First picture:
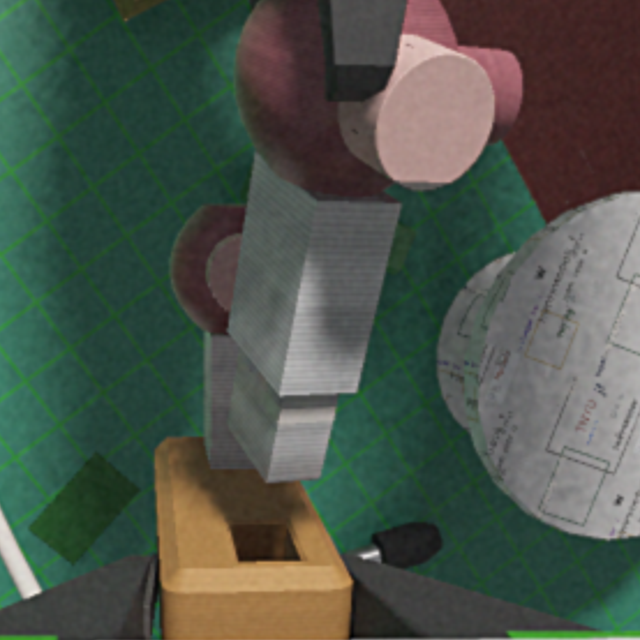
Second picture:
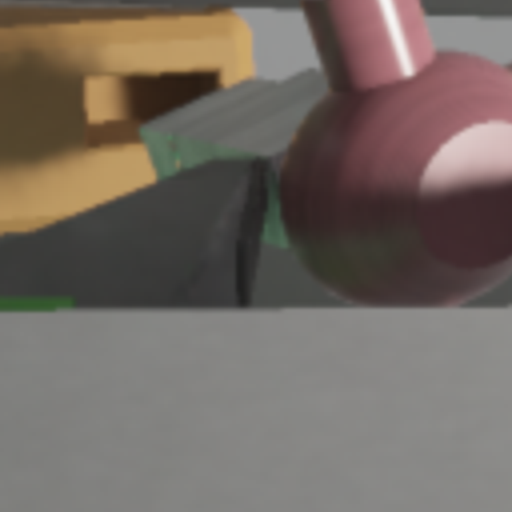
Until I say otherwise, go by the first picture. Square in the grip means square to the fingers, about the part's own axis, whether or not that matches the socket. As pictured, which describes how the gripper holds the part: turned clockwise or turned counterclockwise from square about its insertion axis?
It's held turned counterclockwise from square.
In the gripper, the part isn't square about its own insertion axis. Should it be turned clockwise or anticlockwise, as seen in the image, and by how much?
clockwise, 19.9°
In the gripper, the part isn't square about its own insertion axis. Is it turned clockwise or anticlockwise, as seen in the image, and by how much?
anticlockwise, 19.9°
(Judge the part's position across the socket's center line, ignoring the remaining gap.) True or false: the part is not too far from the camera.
True
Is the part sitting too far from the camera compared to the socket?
No
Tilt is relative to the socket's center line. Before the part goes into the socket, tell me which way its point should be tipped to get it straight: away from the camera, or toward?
Toward
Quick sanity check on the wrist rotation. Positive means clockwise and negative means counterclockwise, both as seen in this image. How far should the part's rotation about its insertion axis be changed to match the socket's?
16.5°
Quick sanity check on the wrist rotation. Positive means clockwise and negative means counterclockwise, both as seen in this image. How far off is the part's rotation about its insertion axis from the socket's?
-16.5°
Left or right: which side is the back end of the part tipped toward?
Right
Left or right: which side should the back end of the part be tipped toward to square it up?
Left
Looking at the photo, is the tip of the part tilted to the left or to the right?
To the left.
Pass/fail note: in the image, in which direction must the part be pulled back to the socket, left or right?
Left
